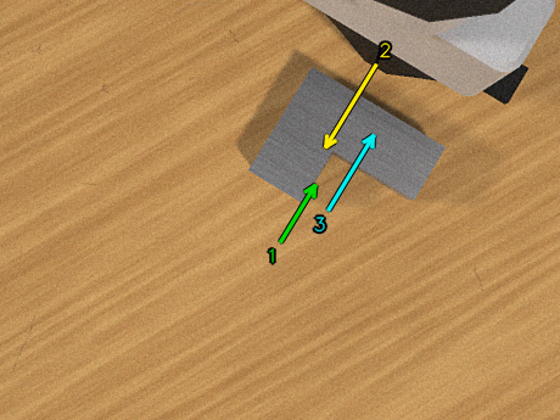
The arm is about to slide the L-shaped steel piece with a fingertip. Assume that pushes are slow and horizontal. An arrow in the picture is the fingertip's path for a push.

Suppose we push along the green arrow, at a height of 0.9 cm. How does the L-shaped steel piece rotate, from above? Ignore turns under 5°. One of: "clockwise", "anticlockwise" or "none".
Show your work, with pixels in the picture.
The push goes from [281, 241] to [314, 185].
In the picture, it goes mostly up.
The center of mass is at [342, 142].
The push's line passes through the center of mass.
Pushing up, through the center of mass, slides it with almost no turn.
Answer: none
